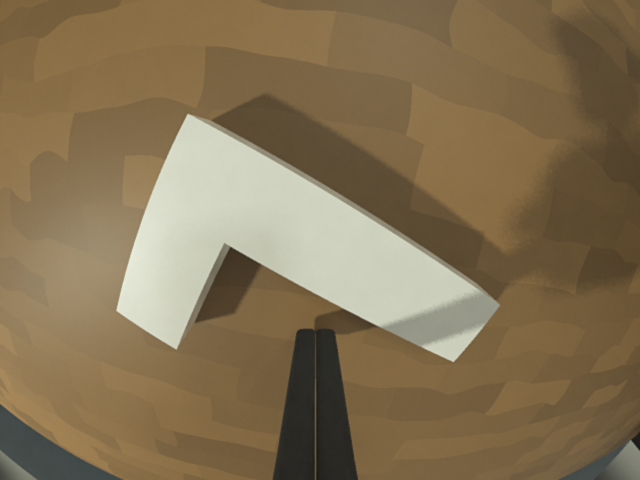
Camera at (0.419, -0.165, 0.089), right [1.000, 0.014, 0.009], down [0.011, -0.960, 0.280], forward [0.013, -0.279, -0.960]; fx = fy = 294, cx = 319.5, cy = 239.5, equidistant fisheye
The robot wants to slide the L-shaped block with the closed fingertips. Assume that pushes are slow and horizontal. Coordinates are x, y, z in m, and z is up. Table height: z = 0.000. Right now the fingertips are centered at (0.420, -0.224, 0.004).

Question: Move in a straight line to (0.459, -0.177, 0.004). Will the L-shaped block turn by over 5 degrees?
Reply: Yes.

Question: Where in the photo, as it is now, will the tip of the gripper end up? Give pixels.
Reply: (445, 202)

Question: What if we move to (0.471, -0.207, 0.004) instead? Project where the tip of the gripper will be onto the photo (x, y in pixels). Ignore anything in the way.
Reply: (463, 291)

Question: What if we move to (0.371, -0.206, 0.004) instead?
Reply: (174, 285)

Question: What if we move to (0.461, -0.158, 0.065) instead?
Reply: (633, 143)

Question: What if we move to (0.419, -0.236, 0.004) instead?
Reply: (313, 362)

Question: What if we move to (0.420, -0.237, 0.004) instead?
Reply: (316, 364)

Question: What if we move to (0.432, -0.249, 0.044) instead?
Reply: (357, 474)
